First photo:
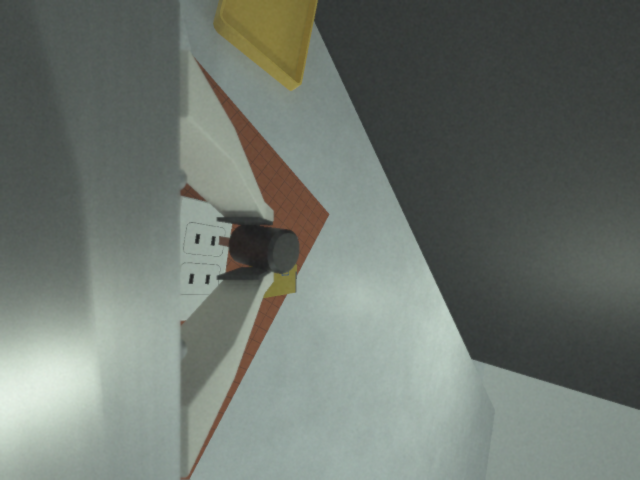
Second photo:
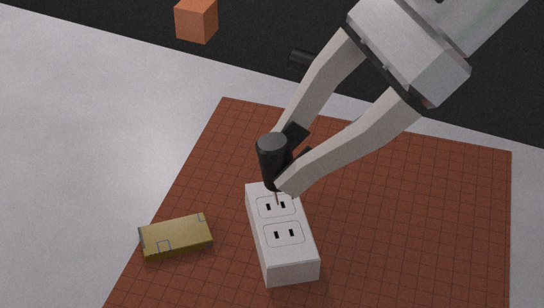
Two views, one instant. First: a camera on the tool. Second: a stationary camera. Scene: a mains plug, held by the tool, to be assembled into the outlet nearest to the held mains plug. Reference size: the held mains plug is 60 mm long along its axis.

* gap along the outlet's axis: 40.3 mm
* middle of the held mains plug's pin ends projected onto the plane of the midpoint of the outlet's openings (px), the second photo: (282, 233)
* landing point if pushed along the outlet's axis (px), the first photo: (206, 240)

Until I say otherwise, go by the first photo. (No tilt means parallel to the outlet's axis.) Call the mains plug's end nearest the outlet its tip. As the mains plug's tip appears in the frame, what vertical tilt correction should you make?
Tip tilted down
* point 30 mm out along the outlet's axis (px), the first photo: (220, 240)
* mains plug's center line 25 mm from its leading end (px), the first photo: (249, 244)

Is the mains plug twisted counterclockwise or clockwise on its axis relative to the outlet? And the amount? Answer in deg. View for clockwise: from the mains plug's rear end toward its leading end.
8 deg counterclockwise

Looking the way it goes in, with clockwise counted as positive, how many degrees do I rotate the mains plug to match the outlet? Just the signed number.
+8
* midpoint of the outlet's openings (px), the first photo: (205, 239)
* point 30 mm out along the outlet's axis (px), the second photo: (285, 208)

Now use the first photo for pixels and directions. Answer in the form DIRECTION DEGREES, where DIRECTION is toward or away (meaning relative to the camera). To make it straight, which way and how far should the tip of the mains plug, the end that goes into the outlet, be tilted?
away 9

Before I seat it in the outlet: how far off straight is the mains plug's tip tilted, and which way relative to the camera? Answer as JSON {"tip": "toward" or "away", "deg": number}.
{"tip": "toward", "deg": 9}
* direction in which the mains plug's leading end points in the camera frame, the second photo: [0.16, 0.77, 0.62]
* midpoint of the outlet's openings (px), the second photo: (283, 233)
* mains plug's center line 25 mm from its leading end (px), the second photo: (279, 176)
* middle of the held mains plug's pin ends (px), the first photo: (227, 240)
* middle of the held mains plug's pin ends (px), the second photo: (284, 200)

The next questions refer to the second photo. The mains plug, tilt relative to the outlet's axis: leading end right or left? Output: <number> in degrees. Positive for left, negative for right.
-11

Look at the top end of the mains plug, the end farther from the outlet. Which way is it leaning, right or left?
Left
